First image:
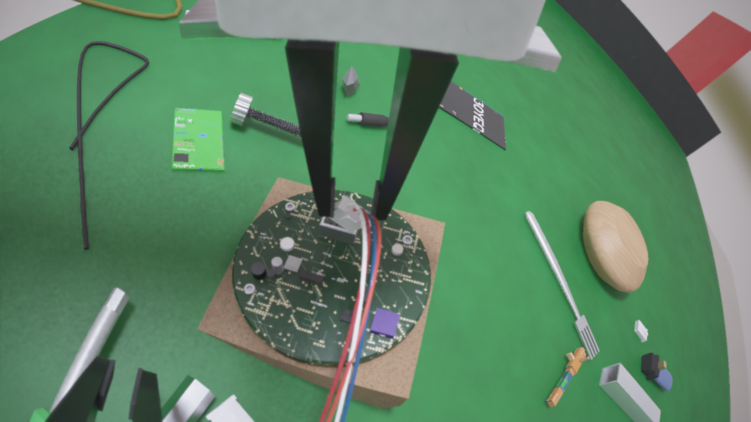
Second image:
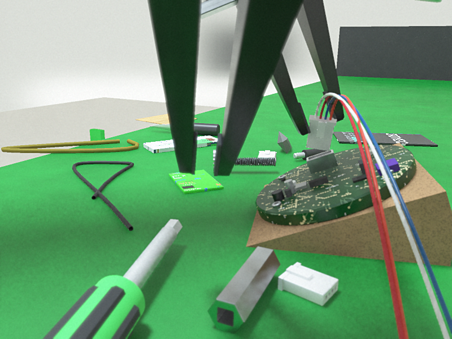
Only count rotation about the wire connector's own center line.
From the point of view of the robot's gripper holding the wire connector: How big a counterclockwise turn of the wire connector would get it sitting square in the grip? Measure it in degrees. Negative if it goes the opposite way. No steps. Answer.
26.7
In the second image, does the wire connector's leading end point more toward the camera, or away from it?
away
